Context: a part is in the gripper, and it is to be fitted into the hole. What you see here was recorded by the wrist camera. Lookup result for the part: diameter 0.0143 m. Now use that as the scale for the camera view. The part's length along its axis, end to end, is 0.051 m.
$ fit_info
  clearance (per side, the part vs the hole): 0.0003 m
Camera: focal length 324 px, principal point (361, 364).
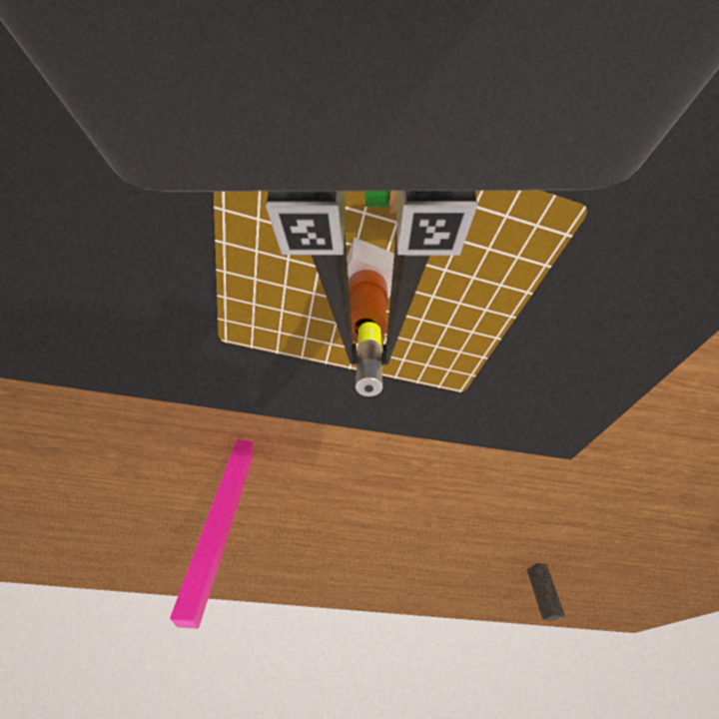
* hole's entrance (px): (365, 327)
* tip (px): (369, 331)
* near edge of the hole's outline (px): (365, 317)
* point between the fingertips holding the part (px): (369, 361)
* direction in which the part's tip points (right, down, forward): [0.03, -0.68, 0.73]
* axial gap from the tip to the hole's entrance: 0.3 mm
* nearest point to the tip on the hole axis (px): (365, 327)
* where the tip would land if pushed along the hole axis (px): (369, 330)
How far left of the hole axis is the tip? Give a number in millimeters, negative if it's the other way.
-2.6
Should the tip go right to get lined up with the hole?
no
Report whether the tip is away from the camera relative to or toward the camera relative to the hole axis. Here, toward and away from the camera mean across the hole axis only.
away
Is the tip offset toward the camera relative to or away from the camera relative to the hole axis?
away
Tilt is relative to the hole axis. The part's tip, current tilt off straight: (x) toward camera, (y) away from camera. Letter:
x
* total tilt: 2°
